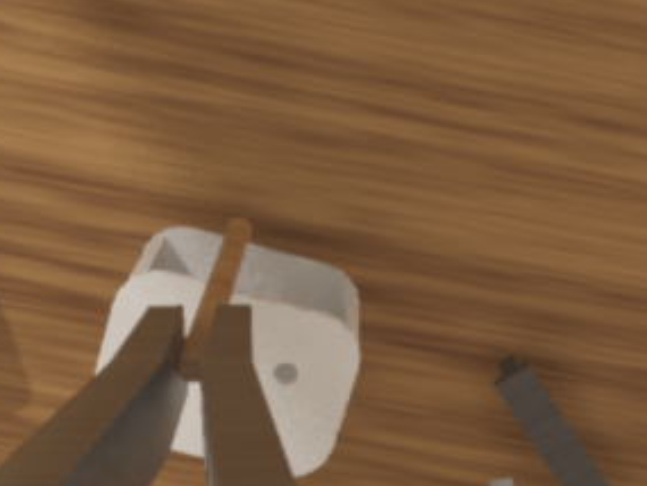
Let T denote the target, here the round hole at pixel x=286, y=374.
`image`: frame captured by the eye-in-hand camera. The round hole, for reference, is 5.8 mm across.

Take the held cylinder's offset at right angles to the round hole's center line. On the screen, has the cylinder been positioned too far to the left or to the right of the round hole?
It has been positioned too far to the left.
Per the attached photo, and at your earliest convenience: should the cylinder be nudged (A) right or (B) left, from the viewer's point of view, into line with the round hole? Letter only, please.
A
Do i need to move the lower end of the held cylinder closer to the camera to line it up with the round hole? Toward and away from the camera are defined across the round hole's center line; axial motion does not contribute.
No
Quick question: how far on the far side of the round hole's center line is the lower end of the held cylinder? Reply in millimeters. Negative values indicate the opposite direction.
-35
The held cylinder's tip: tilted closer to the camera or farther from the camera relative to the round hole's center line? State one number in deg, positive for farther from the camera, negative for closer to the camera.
0
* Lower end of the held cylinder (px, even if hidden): (239, 227)
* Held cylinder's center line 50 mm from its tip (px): (208, 322)
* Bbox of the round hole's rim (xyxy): [273, 362, 298, 385]
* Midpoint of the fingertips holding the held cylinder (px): (201, 350)
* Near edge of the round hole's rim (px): (288, 362)
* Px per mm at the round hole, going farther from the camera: 3.9
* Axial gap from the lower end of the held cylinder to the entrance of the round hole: 4 mm
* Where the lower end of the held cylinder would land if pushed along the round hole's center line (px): (241, 221)
